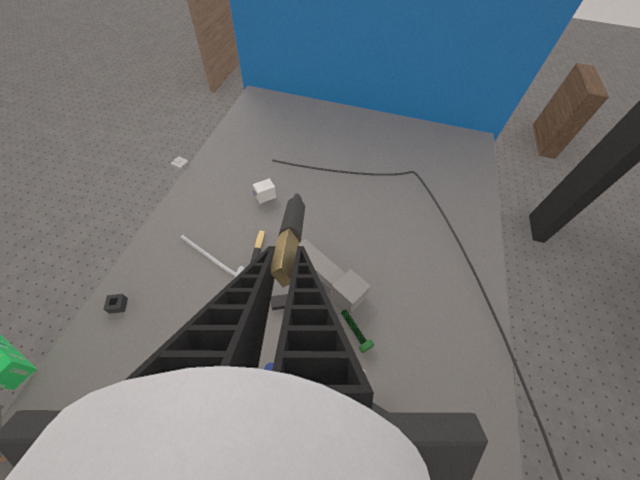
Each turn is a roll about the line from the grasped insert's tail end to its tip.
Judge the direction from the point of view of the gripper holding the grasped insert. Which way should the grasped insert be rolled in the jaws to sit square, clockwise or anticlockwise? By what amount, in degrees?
Clockwise, 32°
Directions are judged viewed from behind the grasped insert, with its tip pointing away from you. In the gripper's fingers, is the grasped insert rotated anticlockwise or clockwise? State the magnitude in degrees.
Anticlockwise, 32°
